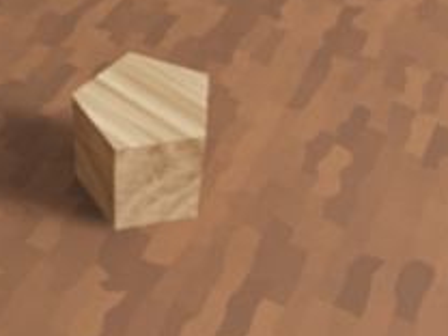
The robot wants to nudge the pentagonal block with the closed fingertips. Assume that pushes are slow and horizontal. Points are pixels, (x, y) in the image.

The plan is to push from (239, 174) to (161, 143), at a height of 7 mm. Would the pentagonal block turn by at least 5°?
Yes.
